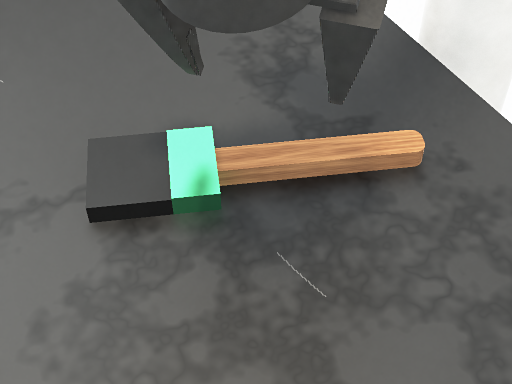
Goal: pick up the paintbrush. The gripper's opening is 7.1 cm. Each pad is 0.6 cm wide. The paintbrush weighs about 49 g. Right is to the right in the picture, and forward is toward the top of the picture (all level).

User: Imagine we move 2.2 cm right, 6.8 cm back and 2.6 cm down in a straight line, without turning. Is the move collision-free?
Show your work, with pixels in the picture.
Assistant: Path of the gripper's tip: (265, 84) to (310, 213)
Height above the table: 5.2 cm to 2.6 cm
Nothing is in the way.
Answer: Yes
